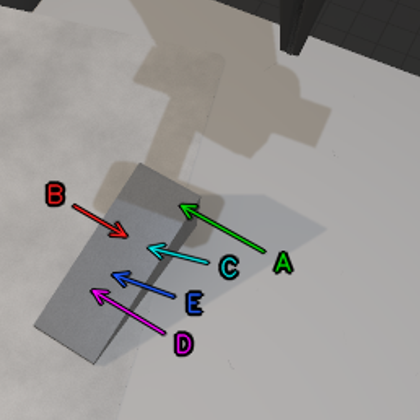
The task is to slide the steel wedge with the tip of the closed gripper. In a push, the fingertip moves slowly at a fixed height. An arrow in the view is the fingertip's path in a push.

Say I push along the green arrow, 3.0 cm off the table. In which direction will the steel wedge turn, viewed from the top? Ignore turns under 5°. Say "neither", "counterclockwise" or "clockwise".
counterclockwise
